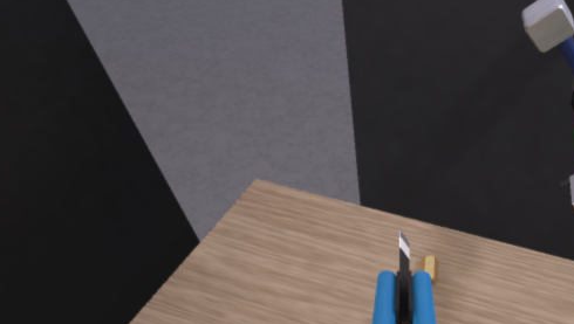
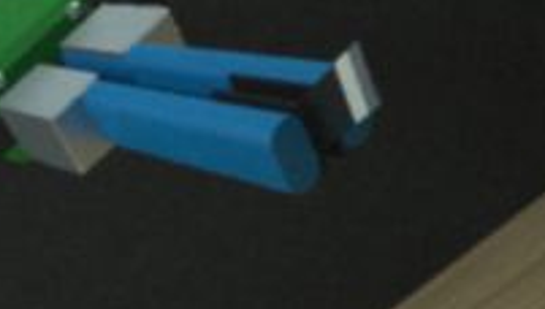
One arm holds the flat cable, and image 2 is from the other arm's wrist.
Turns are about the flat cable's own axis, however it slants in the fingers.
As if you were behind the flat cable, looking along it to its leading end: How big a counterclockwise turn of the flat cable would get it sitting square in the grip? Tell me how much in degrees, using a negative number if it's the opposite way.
-21
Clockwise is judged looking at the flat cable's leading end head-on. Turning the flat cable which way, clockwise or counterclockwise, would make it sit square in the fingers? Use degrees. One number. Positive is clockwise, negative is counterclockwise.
-21
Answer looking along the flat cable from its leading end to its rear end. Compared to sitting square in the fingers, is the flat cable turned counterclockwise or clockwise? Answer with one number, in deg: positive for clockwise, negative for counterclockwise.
21
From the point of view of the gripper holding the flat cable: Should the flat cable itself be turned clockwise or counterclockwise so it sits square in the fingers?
Clockwise
